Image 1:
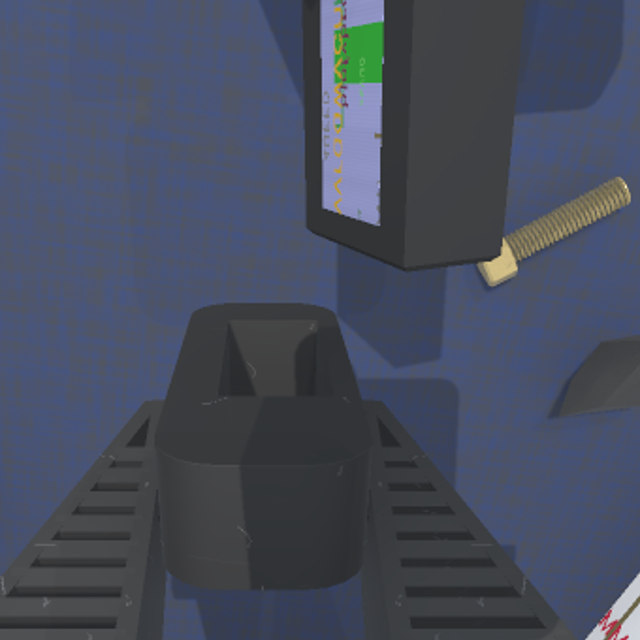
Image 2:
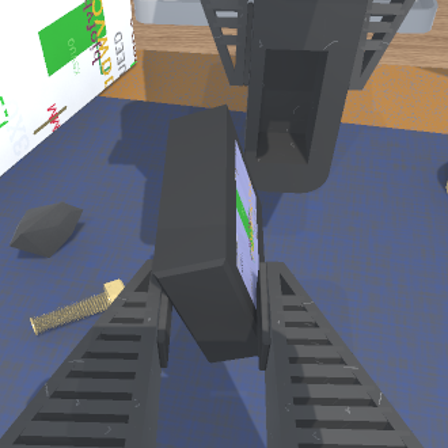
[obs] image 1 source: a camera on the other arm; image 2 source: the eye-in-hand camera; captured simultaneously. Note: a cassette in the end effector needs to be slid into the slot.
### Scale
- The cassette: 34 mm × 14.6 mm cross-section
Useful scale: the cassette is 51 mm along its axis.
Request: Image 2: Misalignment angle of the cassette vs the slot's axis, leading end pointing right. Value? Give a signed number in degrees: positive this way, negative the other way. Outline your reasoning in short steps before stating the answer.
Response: Leading end at (219, 163)
50 mm back along its center line: (216, 317)
If it were straight, that would be at (205, 317)
The difference has a component of 10.6 px right
At about 4.81 px/mm, that's 10.6 / 4.81 = 2.2 mm
Its rear end leans asin(2.2 / 50) = 3° that way, so its leading end points left
Answer: -3

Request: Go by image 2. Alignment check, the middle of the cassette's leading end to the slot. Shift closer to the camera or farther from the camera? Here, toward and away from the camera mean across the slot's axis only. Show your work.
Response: Image 2: leading end at (219, 163), slot at (288, 112)
Image 1: leading end at (392, 246), slot at (274, 352)
Let g be the gap along the axis, d the offset away from image 2's camera, and s the offset to the right in image 2
s ≈ -18.2 mm
In image 2 it looks 11.4 mm out along the axis: 0.55 g + 0.83 d + 0.09 s = 11.4
In image 1 it looks 16.1 mm out along the axis: 0.95 g + 0.32 d - 0.02 s = 16.1
Solving: g = 14.5 mm, d = 6.1 mm
Answer: Closer

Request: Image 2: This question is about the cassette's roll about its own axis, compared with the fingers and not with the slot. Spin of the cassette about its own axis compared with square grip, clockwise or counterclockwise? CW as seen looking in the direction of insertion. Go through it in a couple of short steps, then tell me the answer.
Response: Across its leading end, its midline runs from (196, 169) to (242, 157)
Square in the fingers, that would run from (194, 163) to (243, 164)
So it's rolled about 19° counterclockwise
Answer: Counterclockwise

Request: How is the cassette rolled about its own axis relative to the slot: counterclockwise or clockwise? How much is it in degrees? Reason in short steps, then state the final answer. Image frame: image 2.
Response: Across its leading end, its midline runs from (196, 169) to (242, 157)
Matched to the slot, that would run from (194, 163) to (243, 164)
So it's rolled about 19° counterclockwise
Answer: Counterclockwise, 19 degrees
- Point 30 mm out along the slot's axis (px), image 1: (275, 139)
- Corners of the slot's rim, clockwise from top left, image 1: (228, 320), (317, 320), (334, 396), (217, 396)
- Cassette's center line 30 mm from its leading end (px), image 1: (399, 17)
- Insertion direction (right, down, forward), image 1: [0.00, 0.90, 0.44]
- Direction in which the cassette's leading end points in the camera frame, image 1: [0.04, 0.90, 0.44]
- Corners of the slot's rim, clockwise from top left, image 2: (265, 49), (328, 51), (307, 164), (255, 162)
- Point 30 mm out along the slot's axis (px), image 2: (291, 185)
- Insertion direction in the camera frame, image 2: [0.07, -0.78, 0.63]
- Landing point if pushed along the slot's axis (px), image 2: (222, 130)
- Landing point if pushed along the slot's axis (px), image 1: (385, 339)

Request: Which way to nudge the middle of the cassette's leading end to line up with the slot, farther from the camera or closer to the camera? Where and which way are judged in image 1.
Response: Closer

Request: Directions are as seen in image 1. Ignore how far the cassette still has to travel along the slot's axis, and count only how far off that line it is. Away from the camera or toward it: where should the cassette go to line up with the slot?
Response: Toward it
